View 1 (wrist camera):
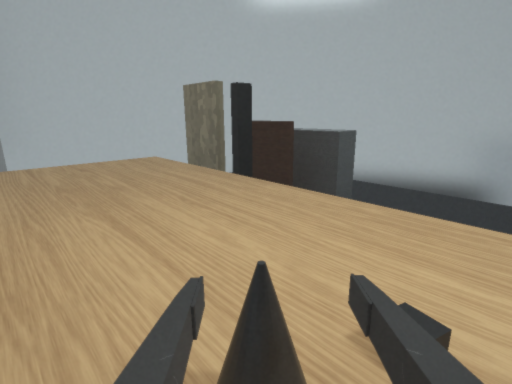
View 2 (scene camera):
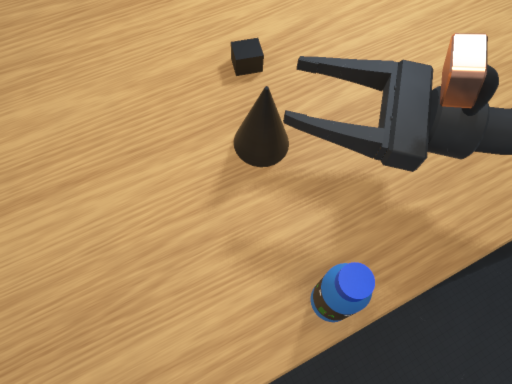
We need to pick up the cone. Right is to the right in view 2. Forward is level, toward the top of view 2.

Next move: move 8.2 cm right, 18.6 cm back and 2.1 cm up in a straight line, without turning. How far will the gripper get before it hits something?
All the way
